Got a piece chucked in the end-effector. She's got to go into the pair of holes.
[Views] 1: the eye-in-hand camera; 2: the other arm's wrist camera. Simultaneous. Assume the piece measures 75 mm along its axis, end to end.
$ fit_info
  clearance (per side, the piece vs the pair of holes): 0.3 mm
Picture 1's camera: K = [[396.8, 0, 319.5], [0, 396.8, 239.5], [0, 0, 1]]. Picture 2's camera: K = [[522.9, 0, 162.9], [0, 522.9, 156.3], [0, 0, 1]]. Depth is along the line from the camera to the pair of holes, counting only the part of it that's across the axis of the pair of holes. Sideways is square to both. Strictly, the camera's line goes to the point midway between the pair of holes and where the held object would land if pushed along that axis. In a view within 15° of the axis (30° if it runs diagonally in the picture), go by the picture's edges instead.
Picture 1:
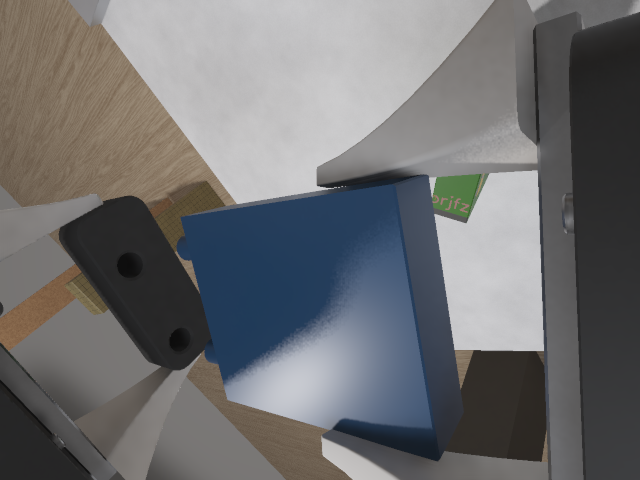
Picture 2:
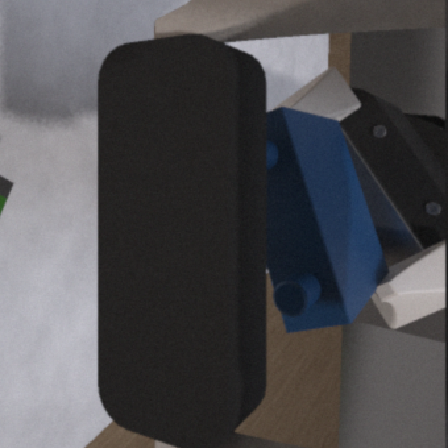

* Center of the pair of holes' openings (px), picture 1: (157, 304)
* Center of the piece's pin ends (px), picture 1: (200, 299)
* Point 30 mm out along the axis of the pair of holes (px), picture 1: (208, 311)
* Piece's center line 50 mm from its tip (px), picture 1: (330, 307)
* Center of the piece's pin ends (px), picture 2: (266, 225)
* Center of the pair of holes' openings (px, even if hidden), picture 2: (221, 257)
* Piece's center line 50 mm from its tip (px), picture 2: (322, 206)
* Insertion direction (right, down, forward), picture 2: [-0.54, 0.00, -0.84]
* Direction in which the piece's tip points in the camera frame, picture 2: [-0.51, 0.00, -0.86]
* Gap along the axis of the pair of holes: 26.2 mm
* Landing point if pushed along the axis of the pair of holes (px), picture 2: (213, 241)
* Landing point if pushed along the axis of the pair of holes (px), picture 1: (157, 295)
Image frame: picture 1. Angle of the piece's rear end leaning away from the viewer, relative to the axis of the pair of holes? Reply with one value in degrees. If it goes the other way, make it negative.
1
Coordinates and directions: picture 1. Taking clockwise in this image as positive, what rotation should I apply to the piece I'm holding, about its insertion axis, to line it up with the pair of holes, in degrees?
-18°
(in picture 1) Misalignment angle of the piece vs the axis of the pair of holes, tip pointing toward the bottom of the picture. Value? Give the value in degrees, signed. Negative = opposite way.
2
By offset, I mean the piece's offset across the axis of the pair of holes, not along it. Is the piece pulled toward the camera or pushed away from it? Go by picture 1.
pulled
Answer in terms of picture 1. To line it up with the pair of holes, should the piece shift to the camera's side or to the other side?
the other side
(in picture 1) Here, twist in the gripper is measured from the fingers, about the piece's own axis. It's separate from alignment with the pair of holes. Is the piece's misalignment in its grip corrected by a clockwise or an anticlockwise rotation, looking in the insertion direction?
Clockwise
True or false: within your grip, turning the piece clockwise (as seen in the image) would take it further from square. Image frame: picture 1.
False
